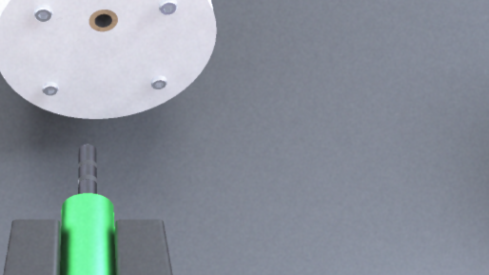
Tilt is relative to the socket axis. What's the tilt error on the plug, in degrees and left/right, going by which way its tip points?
3° right
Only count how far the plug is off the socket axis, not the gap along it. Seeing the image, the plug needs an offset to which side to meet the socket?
The right
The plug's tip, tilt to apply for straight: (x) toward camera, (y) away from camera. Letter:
x
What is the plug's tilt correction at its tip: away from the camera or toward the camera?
The tip needs 3° toward the camera.
